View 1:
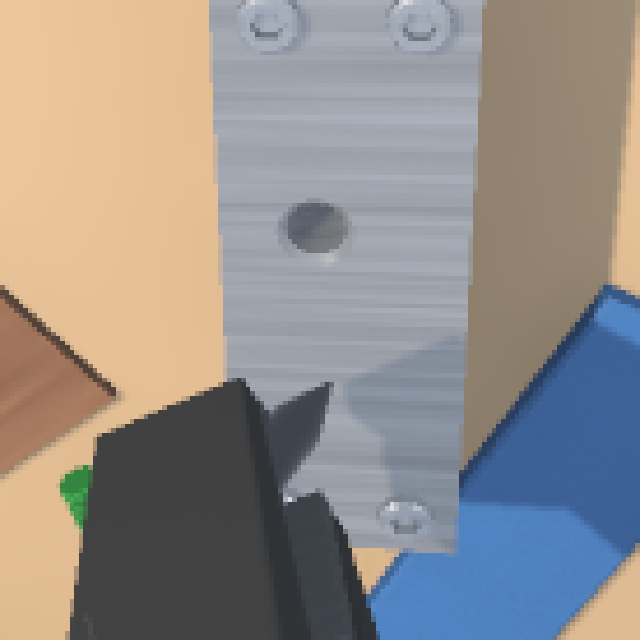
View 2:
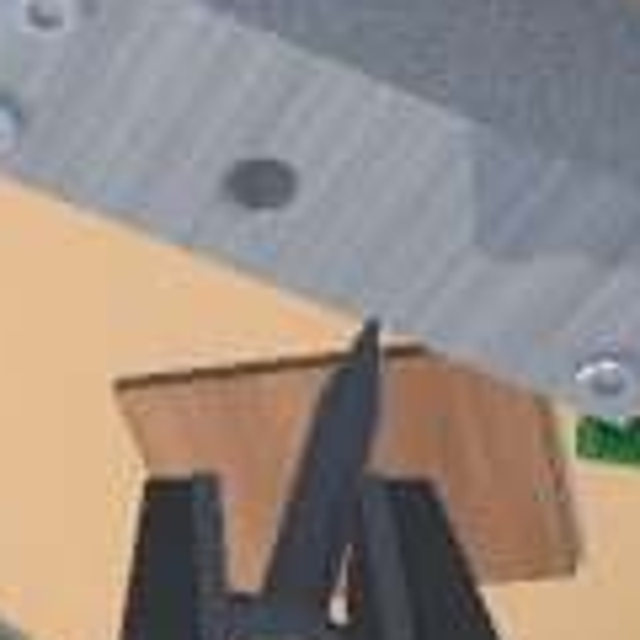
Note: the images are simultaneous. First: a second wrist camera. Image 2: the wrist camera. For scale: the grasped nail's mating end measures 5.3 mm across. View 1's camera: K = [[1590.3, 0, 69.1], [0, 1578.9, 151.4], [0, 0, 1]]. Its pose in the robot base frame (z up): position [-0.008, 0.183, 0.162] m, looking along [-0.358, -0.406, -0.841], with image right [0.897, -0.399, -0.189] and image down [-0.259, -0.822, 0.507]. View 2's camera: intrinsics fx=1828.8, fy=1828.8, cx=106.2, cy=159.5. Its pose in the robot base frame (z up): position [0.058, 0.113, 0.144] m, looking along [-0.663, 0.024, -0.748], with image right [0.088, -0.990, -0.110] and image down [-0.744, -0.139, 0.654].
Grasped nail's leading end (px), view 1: x=329, y=385
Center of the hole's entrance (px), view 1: x=315, y=233
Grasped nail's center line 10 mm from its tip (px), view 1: x=282, y=441
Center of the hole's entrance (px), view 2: x=263, y=191
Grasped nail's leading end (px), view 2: x=373, y=320
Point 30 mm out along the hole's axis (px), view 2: x=244, y=471
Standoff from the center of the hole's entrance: 11.9 mm
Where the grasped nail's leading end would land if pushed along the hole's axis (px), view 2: x=373, y=218
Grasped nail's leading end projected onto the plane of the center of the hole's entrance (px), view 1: x=335, y=311
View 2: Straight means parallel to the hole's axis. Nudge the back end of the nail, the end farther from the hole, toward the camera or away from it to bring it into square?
Toward the camera
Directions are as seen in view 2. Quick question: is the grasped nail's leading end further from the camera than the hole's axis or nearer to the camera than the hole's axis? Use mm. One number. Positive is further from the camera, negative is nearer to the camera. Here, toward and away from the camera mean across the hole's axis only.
2.6
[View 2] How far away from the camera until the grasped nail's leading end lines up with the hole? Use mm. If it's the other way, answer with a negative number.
-2.6
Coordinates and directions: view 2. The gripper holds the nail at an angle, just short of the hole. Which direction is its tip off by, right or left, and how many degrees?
Right, 13 degrees
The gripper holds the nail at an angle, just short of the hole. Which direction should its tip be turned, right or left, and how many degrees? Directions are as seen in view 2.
Left, 13 degrees
